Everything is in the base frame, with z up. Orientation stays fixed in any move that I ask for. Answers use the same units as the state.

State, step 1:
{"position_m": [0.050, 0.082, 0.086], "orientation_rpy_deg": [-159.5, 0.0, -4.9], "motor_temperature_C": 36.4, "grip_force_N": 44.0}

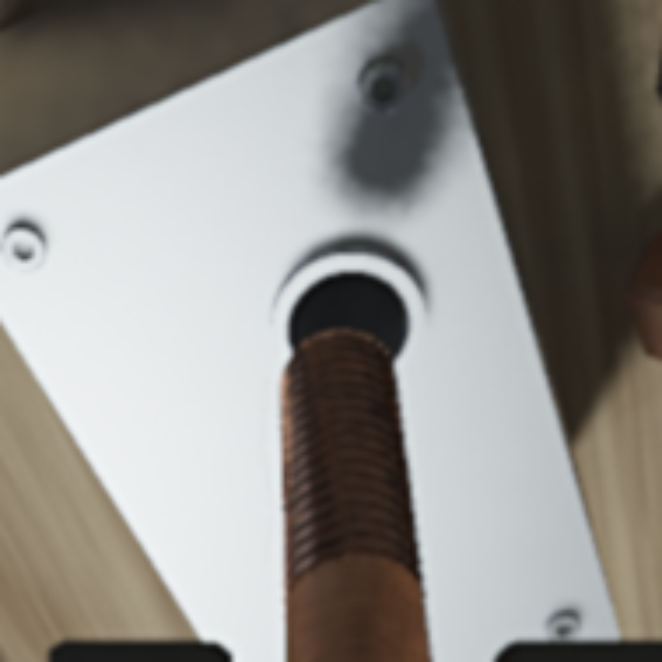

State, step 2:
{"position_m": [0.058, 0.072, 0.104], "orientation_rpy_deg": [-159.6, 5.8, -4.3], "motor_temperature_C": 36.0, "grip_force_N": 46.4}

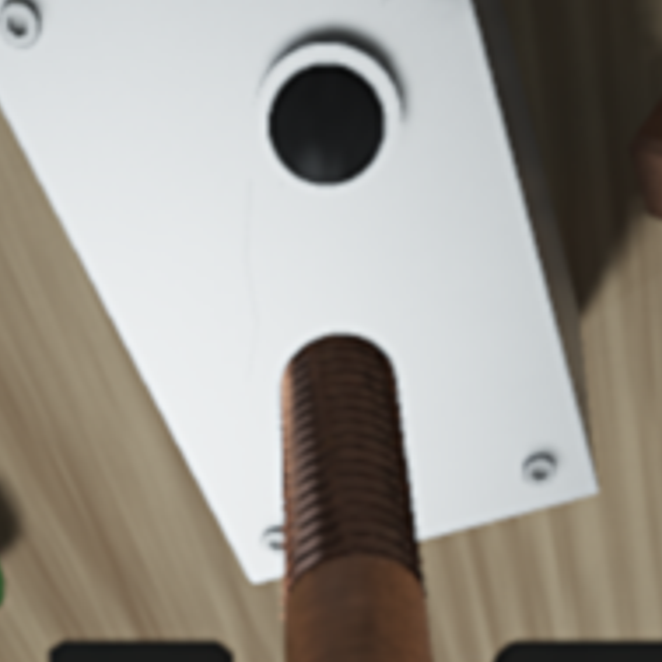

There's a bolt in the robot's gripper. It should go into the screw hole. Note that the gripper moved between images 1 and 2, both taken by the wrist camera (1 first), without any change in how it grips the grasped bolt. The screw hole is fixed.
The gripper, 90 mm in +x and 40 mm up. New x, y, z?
[0.148, 0.072, 0.144]
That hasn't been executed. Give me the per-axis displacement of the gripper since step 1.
[0.008, -0.010, 0.018]
